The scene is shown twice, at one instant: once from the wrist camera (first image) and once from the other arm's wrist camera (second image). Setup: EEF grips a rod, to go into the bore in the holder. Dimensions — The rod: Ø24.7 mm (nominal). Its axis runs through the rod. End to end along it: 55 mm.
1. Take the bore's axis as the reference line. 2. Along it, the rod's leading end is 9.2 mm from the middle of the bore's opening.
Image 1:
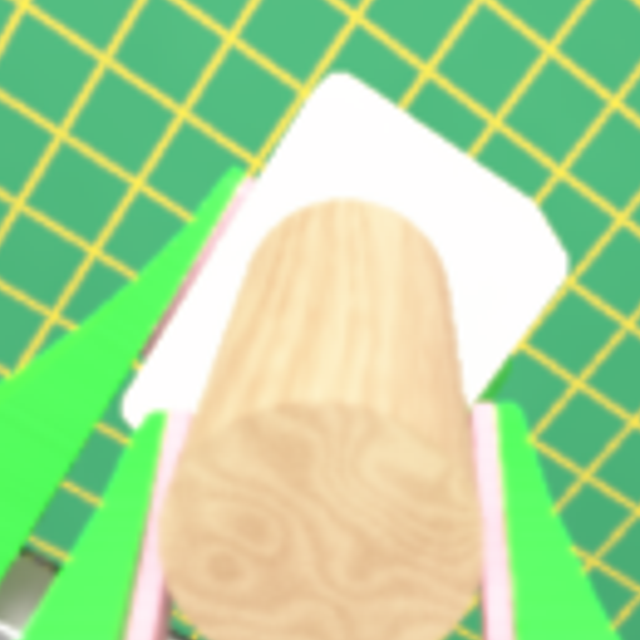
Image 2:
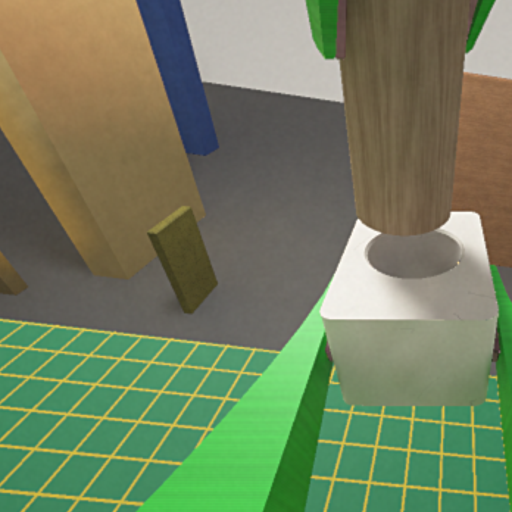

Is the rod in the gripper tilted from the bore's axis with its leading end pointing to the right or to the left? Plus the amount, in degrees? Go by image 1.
1 deg left
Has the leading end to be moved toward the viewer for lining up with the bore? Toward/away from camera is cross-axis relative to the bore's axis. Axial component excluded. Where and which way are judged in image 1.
no
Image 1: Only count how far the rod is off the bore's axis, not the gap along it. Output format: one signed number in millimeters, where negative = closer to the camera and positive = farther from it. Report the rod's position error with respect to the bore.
-5.5
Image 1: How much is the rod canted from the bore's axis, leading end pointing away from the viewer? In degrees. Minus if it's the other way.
-5
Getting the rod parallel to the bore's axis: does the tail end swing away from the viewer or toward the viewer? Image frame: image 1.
toward
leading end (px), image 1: [346, 300]
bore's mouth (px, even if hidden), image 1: [347, 324]
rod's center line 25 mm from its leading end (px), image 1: [338, 388]
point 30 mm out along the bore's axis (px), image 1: [335, 405]
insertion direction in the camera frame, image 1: [0.00, -0.37, 0.93]
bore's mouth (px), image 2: [414, 249]
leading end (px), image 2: [404, 209]
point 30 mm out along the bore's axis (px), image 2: [409, 130]
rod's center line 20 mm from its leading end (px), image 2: [403, 131]
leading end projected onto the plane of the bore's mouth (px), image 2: [406, 239]
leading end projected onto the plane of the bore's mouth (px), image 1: [349, 281]
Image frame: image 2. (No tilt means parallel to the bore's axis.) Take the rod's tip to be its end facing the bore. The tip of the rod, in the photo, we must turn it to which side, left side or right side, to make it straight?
right
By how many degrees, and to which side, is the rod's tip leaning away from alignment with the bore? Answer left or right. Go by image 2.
3 degrees, left
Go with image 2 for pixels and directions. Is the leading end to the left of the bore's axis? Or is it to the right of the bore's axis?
left
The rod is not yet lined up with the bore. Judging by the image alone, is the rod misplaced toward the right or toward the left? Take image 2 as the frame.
Toward the left
